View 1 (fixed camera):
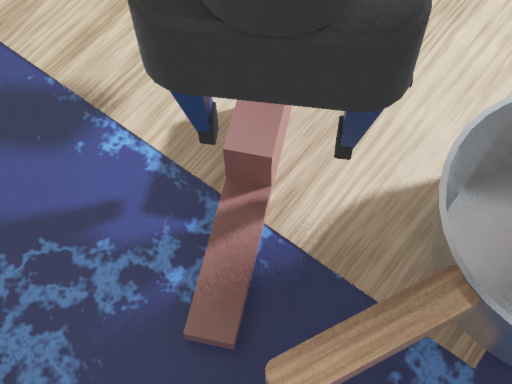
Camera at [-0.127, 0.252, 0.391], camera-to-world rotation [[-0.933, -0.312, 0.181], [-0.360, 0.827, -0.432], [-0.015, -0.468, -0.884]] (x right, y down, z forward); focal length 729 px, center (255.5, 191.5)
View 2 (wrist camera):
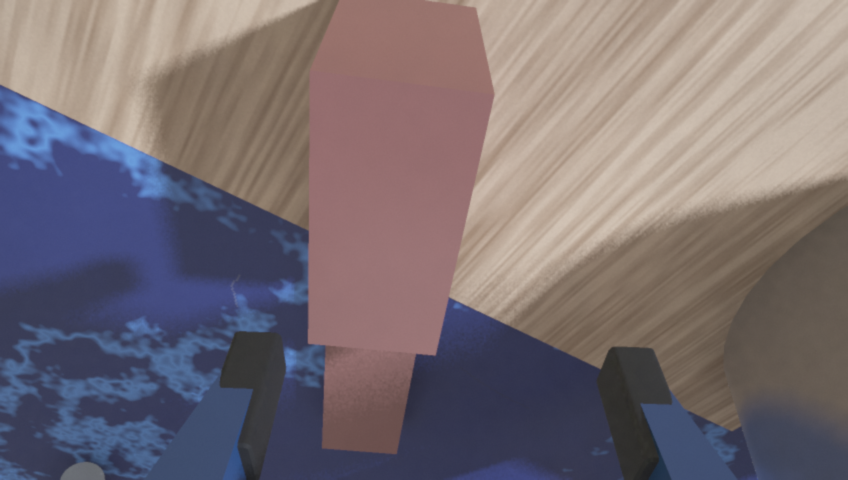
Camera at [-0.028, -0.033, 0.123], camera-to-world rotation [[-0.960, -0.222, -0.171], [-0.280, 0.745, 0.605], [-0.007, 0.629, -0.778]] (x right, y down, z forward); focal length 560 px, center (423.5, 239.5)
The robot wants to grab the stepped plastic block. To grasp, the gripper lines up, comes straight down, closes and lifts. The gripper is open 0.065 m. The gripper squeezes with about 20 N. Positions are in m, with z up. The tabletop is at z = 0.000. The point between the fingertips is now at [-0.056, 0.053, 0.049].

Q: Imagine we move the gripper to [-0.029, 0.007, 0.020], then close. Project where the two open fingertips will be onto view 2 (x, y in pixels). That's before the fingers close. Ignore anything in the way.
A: [200, 48] and [548, 67]

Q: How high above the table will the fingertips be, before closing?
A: 0.020 m

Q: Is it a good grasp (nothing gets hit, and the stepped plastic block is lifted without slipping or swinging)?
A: Yes.
